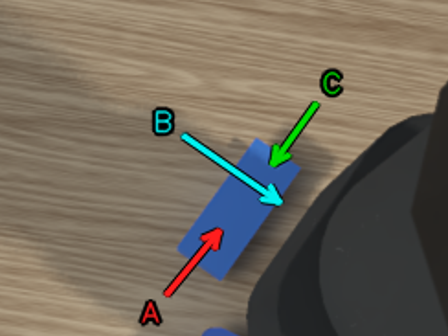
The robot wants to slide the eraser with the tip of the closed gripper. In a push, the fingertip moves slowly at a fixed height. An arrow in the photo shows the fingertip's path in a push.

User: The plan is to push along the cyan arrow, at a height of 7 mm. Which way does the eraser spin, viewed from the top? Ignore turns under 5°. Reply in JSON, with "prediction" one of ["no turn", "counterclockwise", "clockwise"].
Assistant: {"prediction": "clockwise"}
